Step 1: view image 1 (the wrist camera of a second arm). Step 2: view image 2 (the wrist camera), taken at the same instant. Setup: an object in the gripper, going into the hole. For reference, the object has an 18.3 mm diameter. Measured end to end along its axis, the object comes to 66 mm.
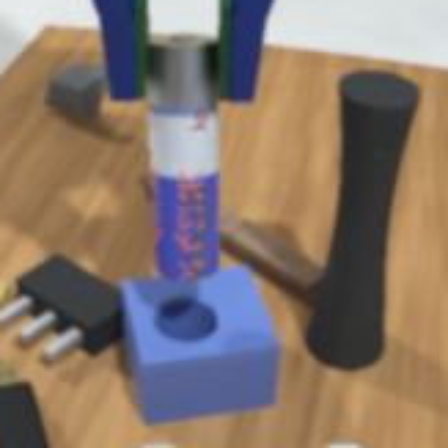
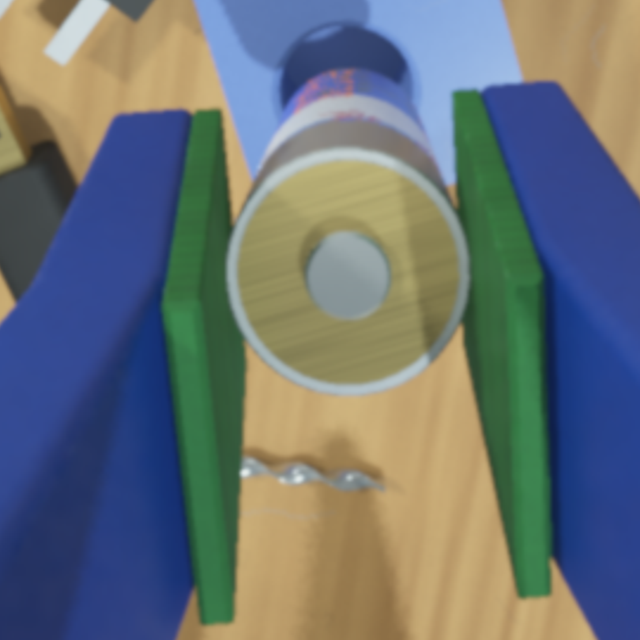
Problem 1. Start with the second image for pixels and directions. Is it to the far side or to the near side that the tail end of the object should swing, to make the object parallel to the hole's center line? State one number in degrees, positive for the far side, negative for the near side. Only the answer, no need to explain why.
13
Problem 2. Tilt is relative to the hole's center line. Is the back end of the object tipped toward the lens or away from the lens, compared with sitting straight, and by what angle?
Toward the lens, 13°
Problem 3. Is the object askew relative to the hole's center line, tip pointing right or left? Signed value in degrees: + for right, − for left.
1
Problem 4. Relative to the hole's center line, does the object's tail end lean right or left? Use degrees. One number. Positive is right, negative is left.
-1
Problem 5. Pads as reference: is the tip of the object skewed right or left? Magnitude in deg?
right, 2°
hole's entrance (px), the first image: (187,317)
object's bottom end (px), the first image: (187,267)
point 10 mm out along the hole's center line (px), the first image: (187,291)
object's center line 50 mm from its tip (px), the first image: (183,94)
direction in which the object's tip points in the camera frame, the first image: [0.02, 0.87, 0.48]
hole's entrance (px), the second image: (346,93)
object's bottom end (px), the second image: (351,142)
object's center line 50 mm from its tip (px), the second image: (349,228)
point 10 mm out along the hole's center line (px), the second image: (349,118)
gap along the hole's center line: 19 mm
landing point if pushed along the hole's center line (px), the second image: (346,91)
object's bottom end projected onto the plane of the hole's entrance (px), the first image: (187,317)
